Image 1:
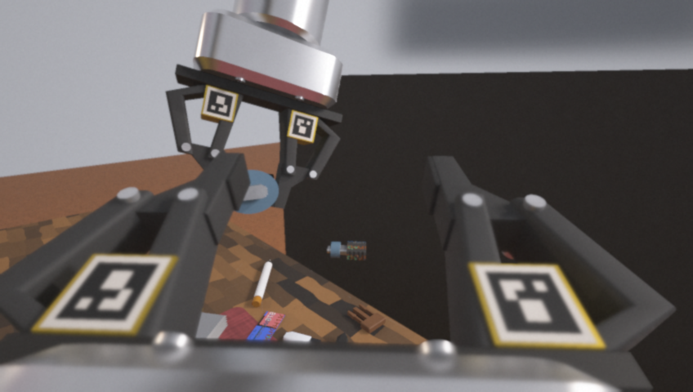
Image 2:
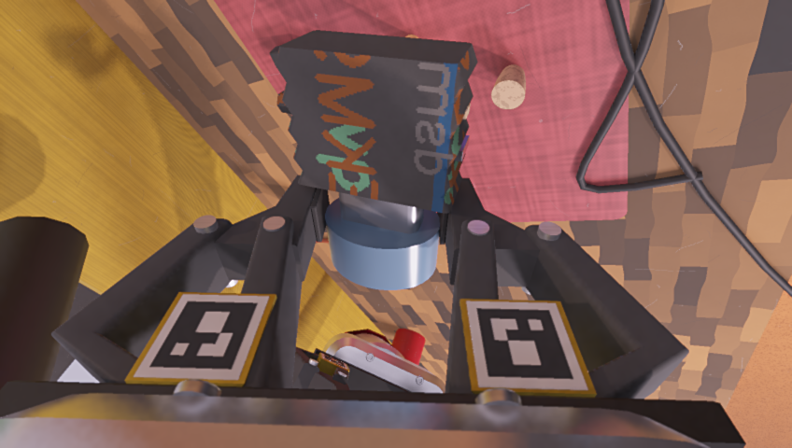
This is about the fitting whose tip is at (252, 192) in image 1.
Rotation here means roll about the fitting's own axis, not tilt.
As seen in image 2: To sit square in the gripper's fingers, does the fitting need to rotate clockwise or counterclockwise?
Counterclockwise
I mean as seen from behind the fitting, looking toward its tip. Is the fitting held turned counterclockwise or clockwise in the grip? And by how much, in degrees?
17 degrees clockwise
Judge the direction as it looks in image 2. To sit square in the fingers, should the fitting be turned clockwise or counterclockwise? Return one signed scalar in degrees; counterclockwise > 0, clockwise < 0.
+17
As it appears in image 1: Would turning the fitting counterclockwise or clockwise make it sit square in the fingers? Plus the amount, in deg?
17 degrees clockwise
